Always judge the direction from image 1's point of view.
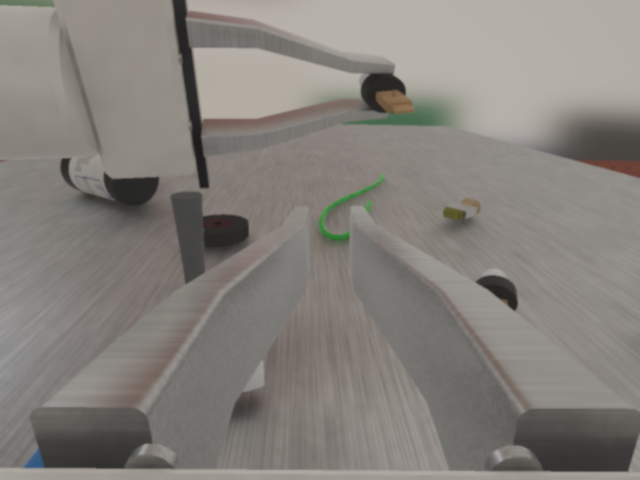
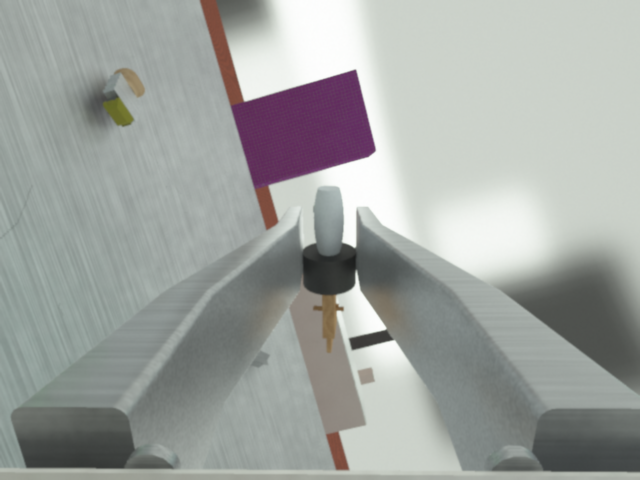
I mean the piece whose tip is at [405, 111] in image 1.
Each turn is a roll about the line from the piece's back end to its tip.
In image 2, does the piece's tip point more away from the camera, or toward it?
away
